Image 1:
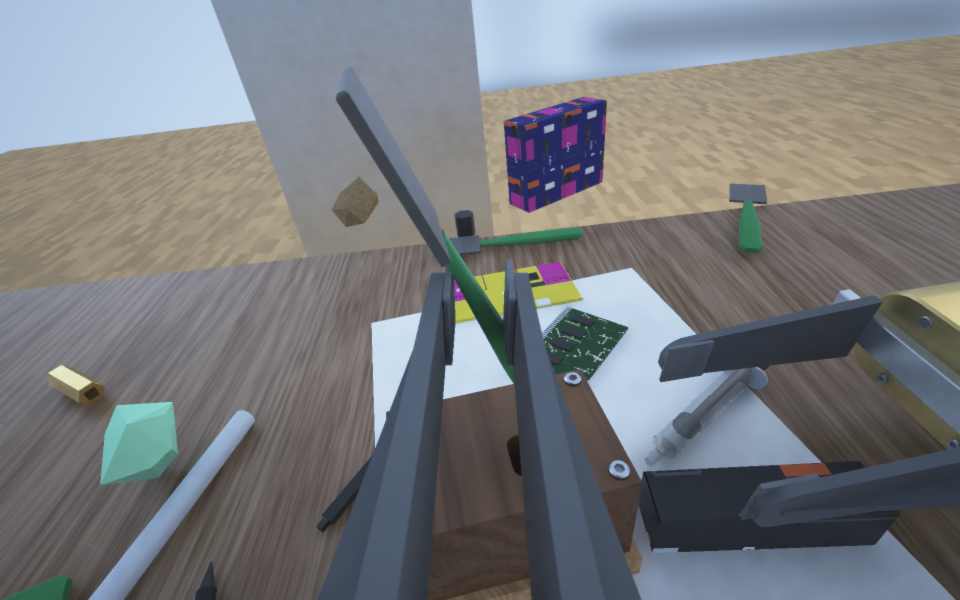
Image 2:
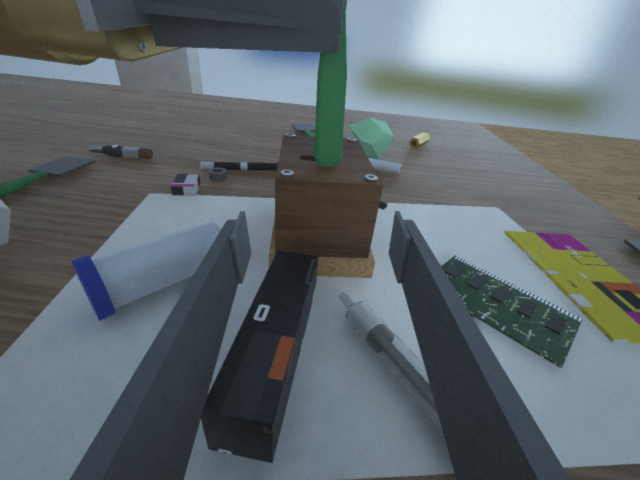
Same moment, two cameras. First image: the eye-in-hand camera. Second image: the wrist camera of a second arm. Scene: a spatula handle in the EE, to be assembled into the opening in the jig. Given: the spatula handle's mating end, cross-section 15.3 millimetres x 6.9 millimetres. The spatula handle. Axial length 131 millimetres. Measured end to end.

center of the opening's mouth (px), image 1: x=521, y=455
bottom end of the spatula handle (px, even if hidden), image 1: x=555, y=428
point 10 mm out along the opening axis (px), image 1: x=520, y=437
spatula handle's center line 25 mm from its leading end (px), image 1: x=531, y=389
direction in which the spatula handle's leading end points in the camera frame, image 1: [0.42, 0.69, 0.59]
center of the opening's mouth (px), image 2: x=313, y=158
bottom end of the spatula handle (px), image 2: x=327, y=166
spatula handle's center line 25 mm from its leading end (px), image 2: x=329, y=118
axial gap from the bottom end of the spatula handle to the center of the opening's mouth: 1 mm
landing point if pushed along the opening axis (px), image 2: x=327, y=167
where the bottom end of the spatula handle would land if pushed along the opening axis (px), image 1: x=555, y=430
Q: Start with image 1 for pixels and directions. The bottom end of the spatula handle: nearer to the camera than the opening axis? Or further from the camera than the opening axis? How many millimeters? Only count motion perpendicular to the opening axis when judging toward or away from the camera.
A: 10 mm further
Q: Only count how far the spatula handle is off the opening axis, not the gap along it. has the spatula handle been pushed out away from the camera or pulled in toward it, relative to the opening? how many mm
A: pushed out away from the camera, 10 mm
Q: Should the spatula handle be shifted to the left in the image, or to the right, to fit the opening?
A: It should be shifted to the left.
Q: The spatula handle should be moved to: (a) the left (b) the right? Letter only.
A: a
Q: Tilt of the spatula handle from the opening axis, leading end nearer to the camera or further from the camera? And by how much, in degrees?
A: 5.6° further
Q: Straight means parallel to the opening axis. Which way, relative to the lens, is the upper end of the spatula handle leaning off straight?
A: Toward the lens
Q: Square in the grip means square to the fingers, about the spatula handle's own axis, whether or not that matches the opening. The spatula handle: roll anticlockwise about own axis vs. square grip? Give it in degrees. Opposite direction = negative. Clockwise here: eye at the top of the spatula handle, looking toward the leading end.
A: 12.8
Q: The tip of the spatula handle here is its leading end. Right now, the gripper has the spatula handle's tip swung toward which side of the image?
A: Right
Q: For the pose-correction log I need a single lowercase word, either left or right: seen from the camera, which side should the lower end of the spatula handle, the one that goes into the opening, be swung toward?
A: left
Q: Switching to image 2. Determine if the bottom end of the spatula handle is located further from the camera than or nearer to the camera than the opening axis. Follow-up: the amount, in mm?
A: 14 mm nearer
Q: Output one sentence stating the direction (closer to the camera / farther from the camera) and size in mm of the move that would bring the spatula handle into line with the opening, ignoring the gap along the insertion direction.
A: Move it 14 mm farther from the camera.
